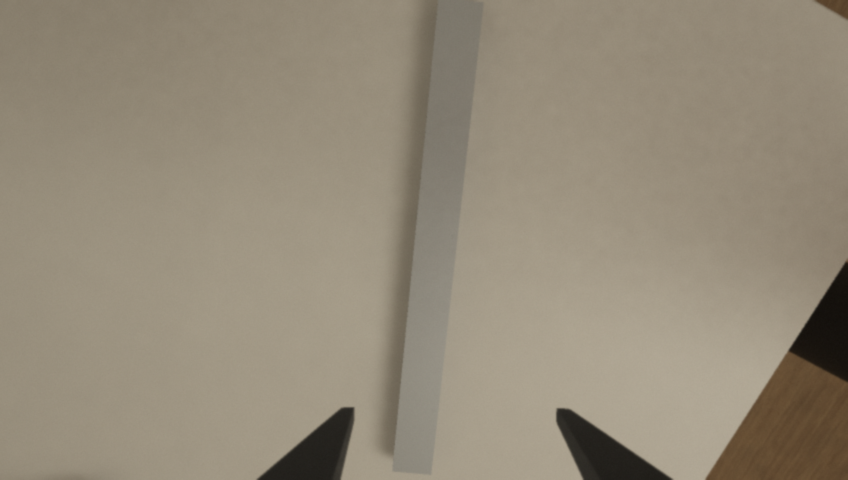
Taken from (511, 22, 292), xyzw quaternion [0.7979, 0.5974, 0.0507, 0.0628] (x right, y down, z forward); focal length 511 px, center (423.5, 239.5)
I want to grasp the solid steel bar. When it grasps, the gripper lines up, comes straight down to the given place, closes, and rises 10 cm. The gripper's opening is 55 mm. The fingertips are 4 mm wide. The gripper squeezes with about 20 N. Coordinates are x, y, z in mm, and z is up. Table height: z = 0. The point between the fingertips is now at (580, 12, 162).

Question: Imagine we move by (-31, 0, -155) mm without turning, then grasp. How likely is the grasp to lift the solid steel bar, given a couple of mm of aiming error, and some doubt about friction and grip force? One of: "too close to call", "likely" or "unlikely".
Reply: likely

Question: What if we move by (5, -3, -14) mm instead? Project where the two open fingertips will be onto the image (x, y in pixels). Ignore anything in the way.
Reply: (355, 406) and (538, 407)

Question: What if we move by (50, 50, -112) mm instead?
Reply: (509, 365) and (618, 365)

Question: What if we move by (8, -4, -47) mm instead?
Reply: (366, 372) and (516, 373)

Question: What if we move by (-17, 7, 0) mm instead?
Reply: (359, 350) and (565, 352)

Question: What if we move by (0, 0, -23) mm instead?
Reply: (363, 377) and (537, 378)

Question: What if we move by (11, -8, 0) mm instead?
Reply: (338, 456) and (537, 457)
